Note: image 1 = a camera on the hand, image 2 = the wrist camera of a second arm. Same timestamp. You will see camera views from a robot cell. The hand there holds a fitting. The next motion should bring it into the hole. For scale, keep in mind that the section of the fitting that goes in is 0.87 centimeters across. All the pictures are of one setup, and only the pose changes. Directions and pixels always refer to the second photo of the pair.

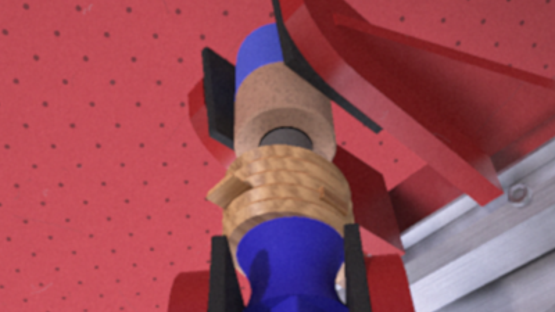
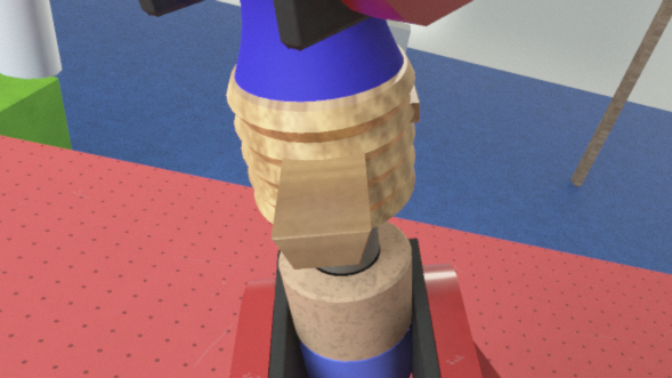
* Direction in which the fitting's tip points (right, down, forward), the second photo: [0.06, 0.71, 0.70]

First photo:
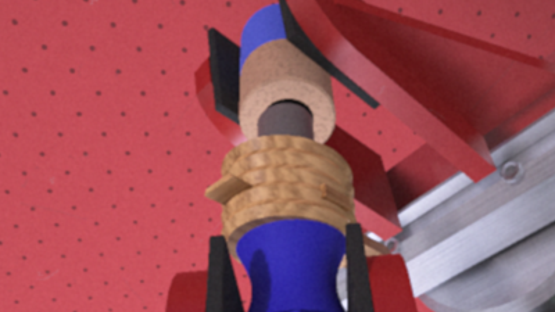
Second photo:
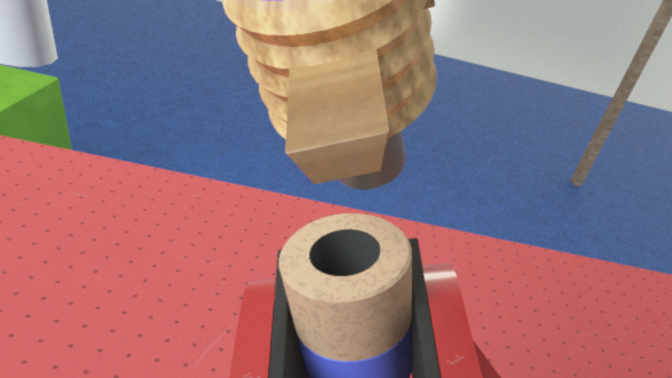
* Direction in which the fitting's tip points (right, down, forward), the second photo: [0.19, 0.58, 0.79]

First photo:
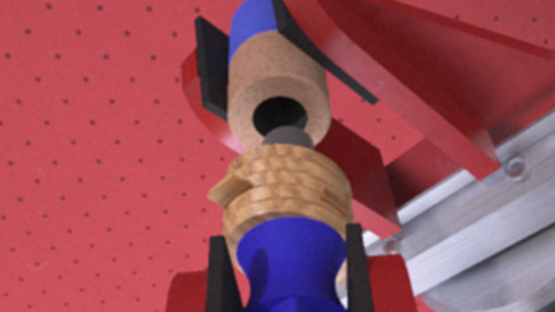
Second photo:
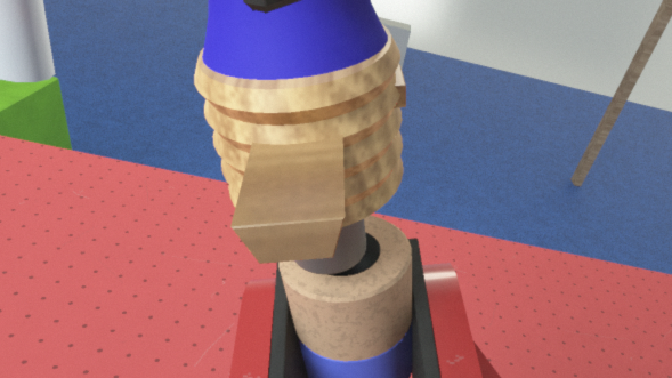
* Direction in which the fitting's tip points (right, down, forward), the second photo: [0.06, 0.72, 0.69]
